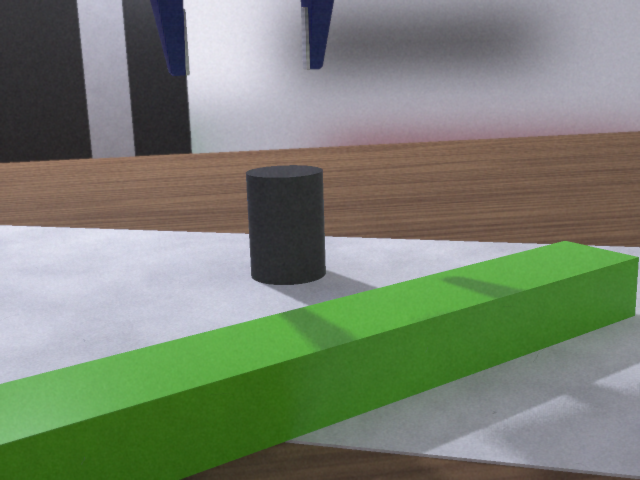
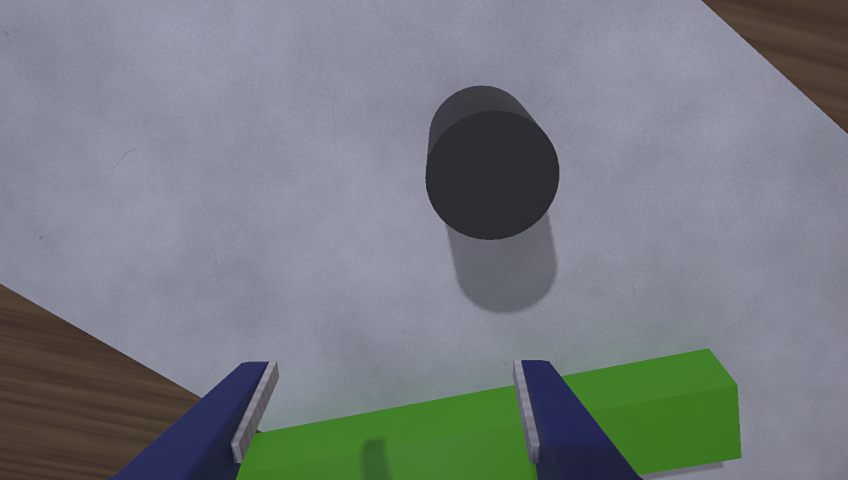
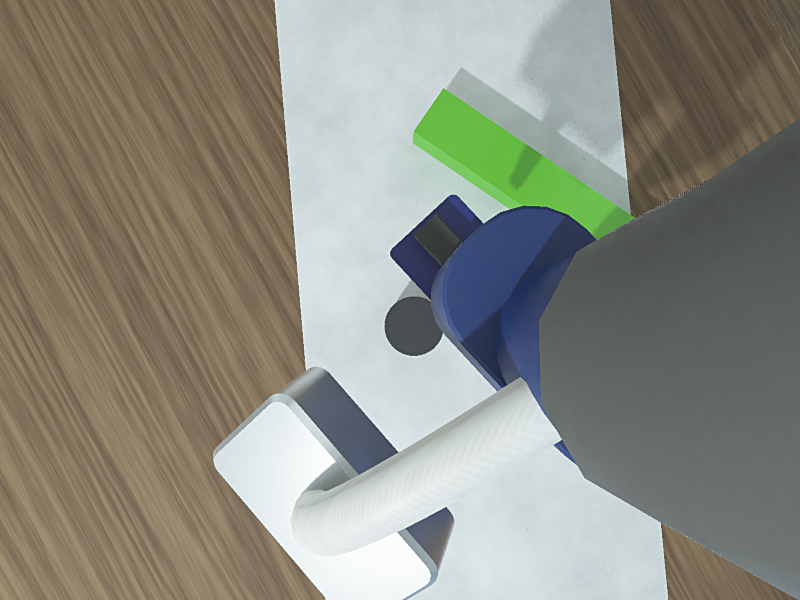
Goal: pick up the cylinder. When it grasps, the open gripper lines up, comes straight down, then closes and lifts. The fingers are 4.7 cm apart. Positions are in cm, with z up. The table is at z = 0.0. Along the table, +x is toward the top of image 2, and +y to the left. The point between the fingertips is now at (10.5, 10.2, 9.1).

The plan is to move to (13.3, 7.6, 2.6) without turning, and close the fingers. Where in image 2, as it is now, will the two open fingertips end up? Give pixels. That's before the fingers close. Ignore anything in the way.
(419, 156) and (583, 153)

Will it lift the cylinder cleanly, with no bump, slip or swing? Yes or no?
Yes
